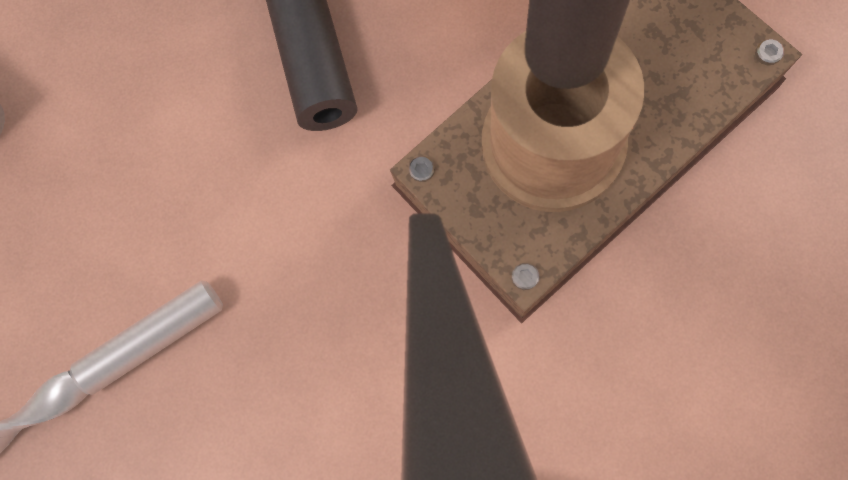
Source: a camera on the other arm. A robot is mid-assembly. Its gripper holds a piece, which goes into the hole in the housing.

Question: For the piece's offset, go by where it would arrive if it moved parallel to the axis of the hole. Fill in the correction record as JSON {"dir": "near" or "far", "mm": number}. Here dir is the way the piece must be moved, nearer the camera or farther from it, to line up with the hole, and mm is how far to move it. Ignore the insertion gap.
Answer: {"dir": "near", "mm": 4}
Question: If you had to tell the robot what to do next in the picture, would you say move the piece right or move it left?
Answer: I'd say move it right.
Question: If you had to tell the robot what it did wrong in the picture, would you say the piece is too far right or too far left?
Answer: I'd say it's too far left.
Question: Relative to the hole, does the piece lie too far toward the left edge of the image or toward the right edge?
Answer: It lies too far toward the left edge.
